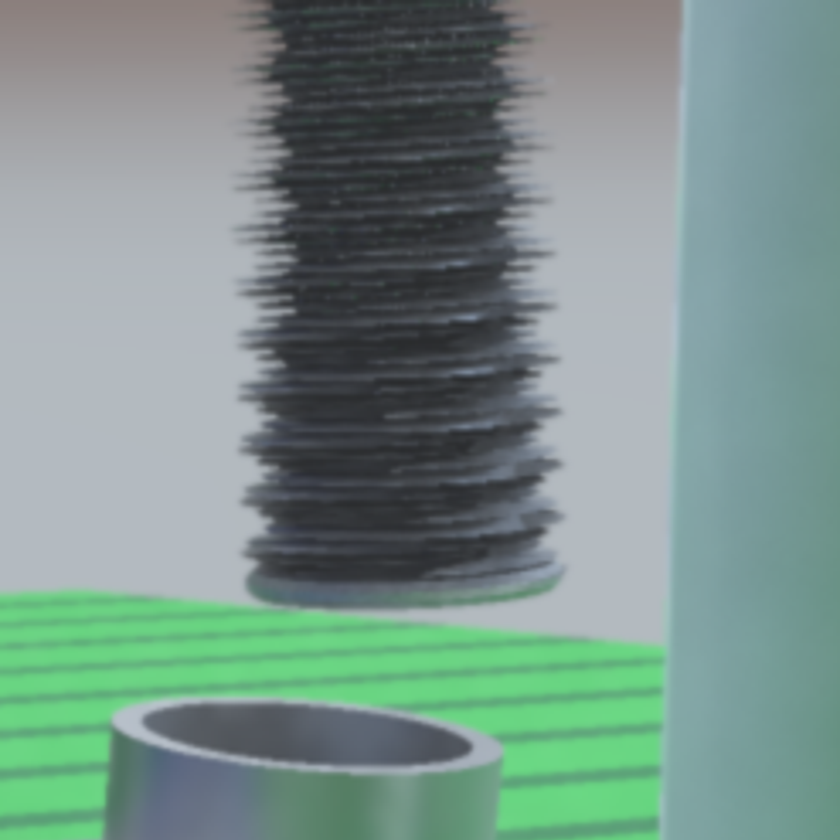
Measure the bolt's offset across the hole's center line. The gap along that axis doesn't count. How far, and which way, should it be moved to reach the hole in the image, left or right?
5.1 mm left

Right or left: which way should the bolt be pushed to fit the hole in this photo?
It should be pushed to the left.

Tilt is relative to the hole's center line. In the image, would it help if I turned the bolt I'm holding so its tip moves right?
No
